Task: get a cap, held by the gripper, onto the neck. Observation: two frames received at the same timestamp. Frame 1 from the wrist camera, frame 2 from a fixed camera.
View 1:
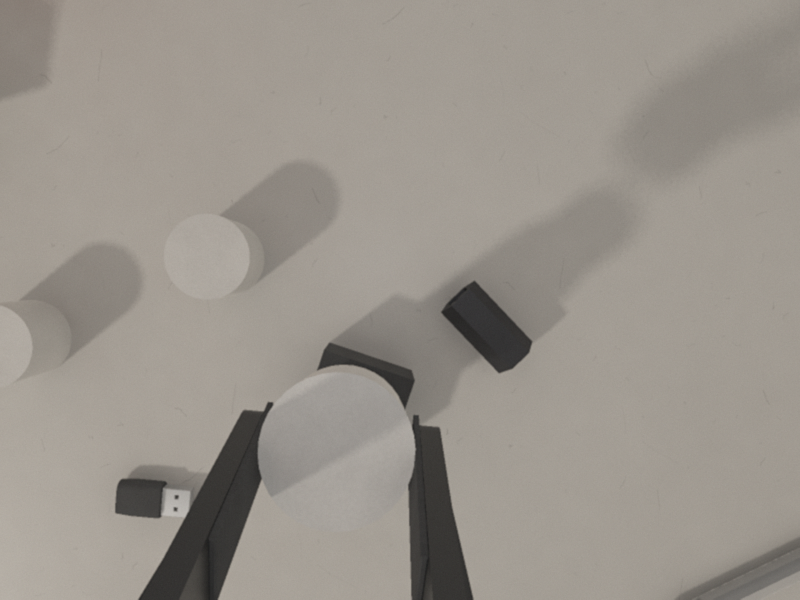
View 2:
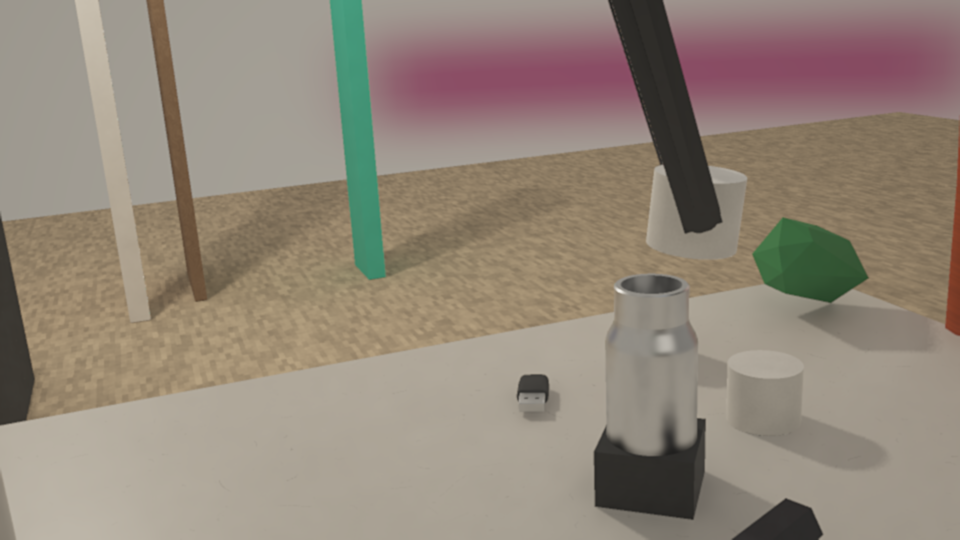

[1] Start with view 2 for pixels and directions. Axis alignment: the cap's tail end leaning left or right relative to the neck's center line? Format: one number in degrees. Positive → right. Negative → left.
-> 6
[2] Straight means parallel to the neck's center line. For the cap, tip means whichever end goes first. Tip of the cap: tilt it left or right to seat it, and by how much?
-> Right by 6°
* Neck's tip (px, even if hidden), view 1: [343, 465]
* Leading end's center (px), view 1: [343, 428]
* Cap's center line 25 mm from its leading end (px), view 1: [337, 448]
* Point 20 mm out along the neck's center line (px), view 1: [338, 492]
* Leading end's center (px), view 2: [690, 246]
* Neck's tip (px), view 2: [651, 284]
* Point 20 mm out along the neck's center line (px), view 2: [651, 232]
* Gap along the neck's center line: 14 mm
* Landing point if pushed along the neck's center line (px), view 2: [690, 283]
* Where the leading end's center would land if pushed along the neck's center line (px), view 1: [346, 414]
